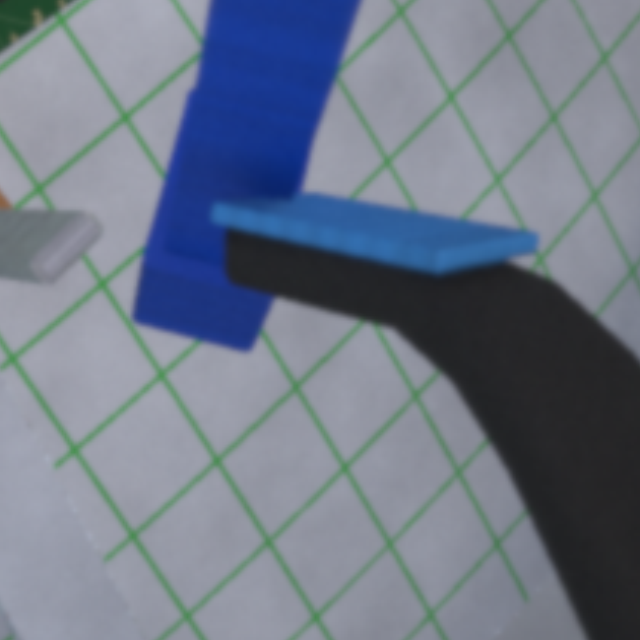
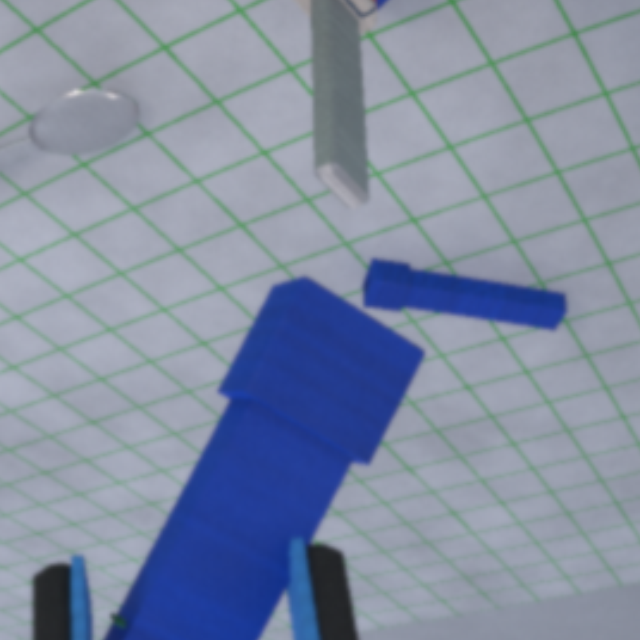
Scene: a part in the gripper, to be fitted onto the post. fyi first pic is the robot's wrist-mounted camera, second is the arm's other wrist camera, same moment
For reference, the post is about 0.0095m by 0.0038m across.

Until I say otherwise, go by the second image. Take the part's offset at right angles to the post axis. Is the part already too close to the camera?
Yes
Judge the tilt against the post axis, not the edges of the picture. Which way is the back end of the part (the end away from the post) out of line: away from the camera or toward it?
Away from the camera
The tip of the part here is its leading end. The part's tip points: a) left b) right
b
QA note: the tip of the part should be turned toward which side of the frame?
Left
